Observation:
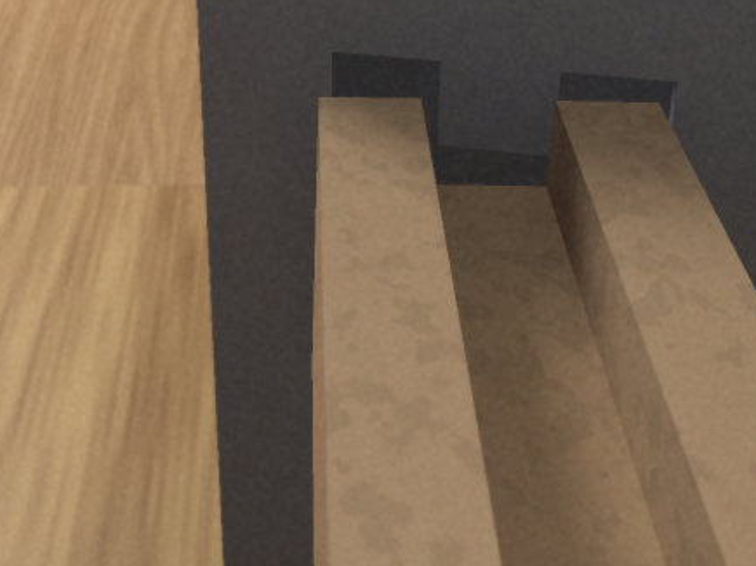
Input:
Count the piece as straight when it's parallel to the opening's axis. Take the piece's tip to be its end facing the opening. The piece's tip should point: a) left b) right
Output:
b
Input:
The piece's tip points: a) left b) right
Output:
a
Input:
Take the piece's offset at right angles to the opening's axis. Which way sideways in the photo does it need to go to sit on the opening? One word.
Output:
right
